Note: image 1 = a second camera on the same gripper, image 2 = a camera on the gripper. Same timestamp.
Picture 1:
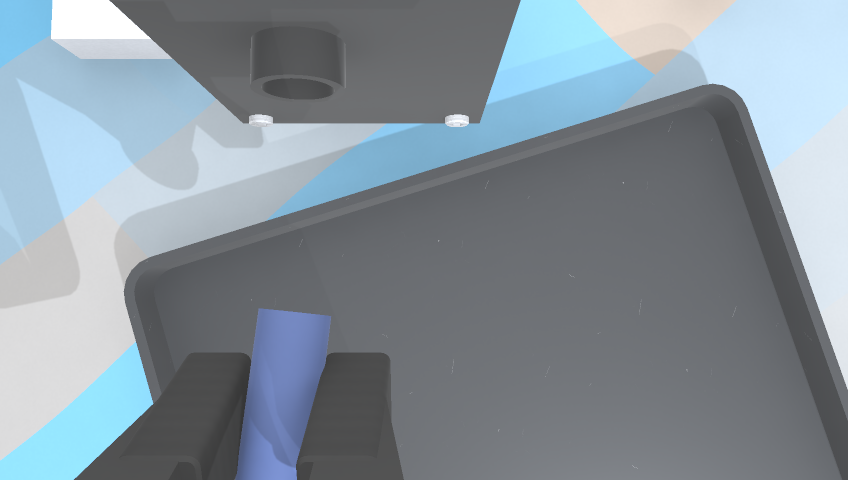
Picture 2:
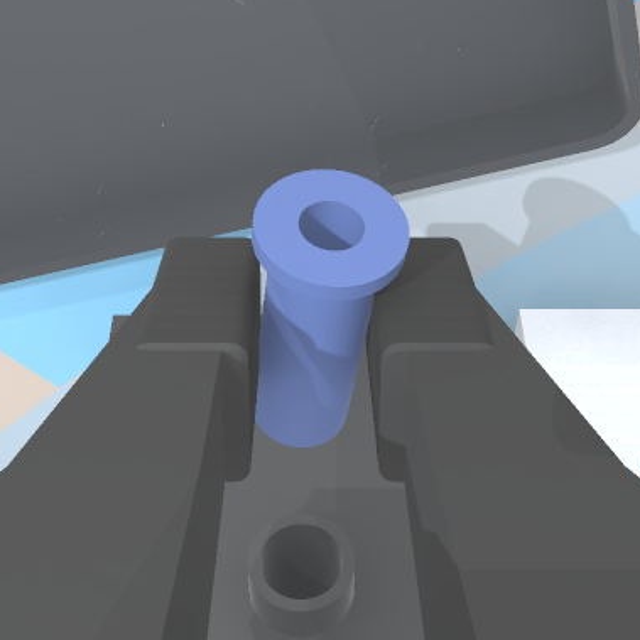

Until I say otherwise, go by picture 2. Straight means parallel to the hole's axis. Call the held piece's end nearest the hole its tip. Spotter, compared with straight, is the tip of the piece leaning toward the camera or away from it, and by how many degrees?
Away from the camera, 4°

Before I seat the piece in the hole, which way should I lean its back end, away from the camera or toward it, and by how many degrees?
Away from the camera, by 4 degrees.

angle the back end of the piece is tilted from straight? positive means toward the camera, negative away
+4°

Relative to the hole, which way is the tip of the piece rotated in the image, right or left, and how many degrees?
Left, 6 degrees
